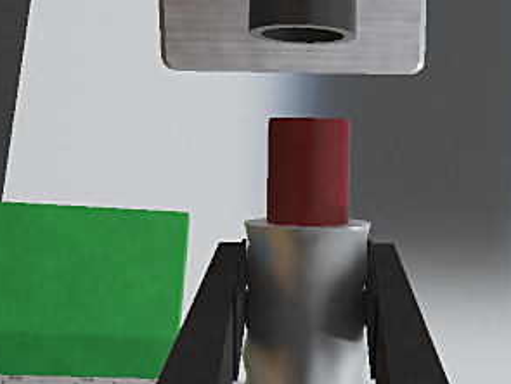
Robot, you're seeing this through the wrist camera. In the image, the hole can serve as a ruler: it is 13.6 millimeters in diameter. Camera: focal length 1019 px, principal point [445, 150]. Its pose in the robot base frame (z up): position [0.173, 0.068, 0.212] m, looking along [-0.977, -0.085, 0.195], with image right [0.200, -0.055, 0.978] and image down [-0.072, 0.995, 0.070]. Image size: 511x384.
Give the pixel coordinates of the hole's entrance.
[302, 35]
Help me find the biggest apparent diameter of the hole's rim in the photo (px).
83
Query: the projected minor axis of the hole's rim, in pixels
15
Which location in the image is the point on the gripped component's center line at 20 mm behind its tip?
[307, 241]
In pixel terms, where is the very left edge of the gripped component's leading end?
[270, 117]
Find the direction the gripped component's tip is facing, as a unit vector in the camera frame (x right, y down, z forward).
[0.02, -1.00, -0.02]
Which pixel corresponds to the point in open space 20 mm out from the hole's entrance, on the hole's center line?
[300, 157]
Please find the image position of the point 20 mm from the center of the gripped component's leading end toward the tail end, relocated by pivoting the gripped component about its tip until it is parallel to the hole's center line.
[307, 242]
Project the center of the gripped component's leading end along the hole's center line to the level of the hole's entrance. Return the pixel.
[311, 34]
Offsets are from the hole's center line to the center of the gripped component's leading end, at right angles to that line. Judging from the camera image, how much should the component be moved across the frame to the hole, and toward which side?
1 mm toward the left
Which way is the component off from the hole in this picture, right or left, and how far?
Right, 1 mm
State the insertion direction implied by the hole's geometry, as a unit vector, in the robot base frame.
[0.00, -1.00, -0.05]
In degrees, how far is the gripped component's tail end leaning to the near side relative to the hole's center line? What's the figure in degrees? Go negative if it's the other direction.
-5
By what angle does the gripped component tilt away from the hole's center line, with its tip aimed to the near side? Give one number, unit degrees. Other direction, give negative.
+5
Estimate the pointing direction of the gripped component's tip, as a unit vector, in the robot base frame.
[0.09, -0.99, -0.05]
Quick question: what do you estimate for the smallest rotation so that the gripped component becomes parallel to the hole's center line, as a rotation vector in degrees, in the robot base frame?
[0, 0, -5]
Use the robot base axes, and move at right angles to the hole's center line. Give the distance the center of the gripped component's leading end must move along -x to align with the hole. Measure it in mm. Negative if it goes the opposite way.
+1
